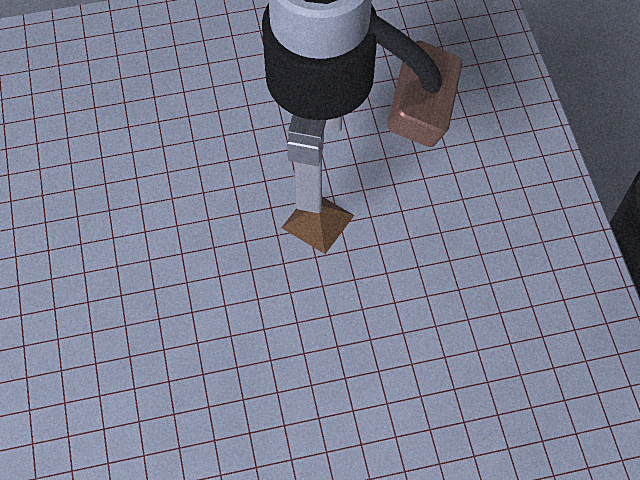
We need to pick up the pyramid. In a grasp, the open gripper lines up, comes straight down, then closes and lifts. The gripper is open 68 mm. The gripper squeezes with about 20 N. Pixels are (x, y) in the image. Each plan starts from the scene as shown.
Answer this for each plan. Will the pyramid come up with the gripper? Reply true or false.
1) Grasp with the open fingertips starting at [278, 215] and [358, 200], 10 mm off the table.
false
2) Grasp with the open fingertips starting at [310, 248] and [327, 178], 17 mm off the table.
false
